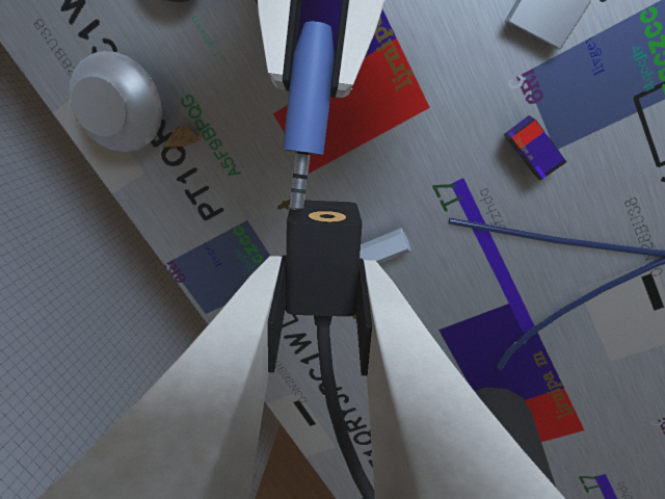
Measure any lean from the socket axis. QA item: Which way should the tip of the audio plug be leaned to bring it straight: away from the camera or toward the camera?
The tip should be leaned 11° away from the camera.
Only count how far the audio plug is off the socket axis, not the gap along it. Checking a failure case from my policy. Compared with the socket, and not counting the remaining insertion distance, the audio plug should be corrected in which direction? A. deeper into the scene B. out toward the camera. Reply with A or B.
A
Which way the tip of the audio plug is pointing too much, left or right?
It points too much to the left.
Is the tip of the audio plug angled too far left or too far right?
Too far left
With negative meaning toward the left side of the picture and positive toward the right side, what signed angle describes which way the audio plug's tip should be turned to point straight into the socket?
+5°
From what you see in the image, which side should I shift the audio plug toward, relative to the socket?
The right
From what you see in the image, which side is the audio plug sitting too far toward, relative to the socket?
The left
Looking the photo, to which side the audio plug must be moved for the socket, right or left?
Right
